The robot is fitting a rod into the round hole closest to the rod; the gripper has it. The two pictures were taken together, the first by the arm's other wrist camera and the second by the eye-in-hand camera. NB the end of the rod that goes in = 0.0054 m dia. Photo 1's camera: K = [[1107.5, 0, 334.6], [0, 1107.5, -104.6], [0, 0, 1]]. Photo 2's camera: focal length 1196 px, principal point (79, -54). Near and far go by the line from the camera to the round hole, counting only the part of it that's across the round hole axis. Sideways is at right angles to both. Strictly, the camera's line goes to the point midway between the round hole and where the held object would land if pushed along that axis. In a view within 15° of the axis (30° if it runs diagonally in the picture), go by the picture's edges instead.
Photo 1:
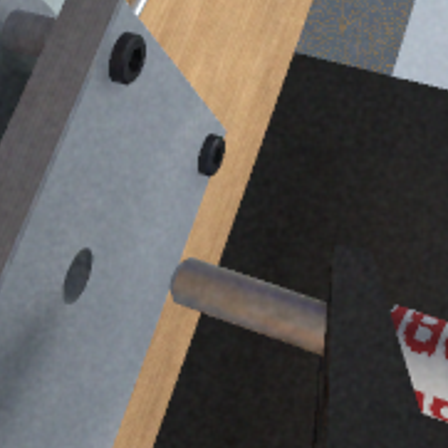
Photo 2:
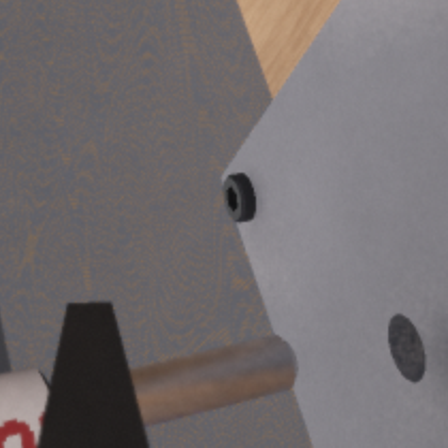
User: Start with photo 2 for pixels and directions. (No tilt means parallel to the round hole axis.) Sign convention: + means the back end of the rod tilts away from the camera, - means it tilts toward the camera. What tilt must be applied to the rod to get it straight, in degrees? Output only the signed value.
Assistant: +2
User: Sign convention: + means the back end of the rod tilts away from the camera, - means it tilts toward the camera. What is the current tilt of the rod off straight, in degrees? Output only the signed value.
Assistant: -2
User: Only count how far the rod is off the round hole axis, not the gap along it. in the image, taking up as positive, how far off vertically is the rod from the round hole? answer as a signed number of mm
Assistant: +1.2 mm
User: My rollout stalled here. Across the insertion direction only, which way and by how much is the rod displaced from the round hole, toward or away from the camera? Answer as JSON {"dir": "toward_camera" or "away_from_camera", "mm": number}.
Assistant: {"dir": "away_from_camera", "mm": 3.6}
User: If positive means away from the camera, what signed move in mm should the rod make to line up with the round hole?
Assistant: -3.6 mm
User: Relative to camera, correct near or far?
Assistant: Near
